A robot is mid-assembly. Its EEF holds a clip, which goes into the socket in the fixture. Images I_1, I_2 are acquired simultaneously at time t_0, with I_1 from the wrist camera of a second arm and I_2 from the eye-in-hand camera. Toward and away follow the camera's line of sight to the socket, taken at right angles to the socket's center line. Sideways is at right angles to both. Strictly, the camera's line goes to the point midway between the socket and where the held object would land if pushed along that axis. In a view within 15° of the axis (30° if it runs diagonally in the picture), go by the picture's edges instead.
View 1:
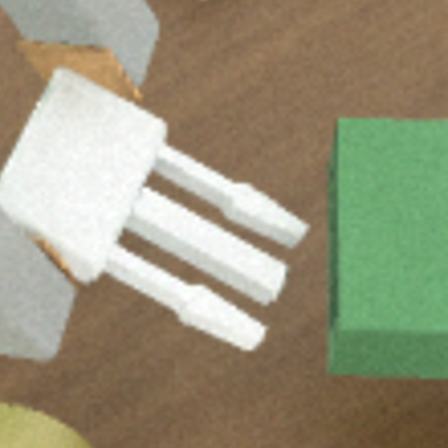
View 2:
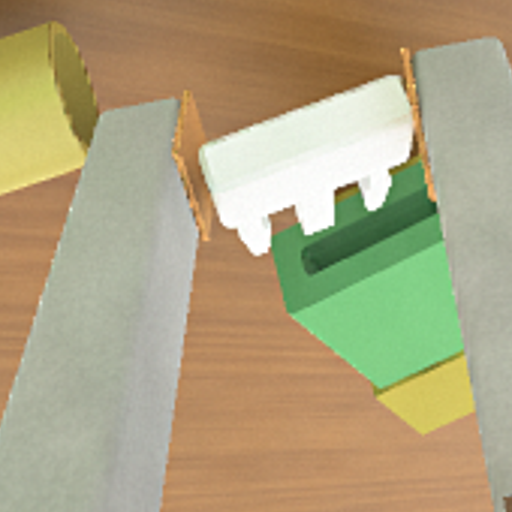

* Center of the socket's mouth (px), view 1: (333, 245)
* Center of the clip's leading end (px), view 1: (279, 287)
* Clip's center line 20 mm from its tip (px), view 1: (174, 228)
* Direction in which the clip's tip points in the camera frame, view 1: [0.87, 0.46, 0.17]
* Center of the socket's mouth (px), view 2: (370, 229)
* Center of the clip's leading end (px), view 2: (314, 218)
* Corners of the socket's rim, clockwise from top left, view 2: (299, 249), (435, 181), (446, 209), (306, 278)
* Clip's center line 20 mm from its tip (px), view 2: (312, 187)
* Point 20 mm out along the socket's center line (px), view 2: (325, 181)
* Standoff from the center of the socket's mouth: 9 mm
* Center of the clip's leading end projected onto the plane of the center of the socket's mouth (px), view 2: (334, 238)
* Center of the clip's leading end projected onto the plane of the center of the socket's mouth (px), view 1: (332, 289)

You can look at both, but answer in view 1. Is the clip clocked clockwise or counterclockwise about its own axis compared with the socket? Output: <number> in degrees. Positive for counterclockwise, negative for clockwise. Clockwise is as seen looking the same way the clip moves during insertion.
3

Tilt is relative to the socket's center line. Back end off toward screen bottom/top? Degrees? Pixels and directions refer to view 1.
Toward screen top, 27°

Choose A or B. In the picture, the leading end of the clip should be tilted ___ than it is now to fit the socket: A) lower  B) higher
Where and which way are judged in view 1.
B

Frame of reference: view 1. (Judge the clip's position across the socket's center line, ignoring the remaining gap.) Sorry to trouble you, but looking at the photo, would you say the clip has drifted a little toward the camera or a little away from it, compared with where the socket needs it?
toward

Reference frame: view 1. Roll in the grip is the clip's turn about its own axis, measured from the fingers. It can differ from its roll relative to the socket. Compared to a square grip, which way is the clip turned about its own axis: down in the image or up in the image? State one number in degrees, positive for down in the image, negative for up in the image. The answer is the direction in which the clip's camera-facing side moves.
-13

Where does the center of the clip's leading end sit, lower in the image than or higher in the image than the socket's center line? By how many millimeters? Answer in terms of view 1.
7 mm lower

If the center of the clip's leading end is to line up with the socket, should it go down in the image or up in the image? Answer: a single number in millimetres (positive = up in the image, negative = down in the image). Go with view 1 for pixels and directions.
7

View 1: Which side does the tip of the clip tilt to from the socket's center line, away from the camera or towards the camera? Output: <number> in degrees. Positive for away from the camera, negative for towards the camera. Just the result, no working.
7

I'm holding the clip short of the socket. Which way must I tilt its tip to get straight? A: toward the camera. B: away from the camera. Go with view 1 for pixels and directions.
A

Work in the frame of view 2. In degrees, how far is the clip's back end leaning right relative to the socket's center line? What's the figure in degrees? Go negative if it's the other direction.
10
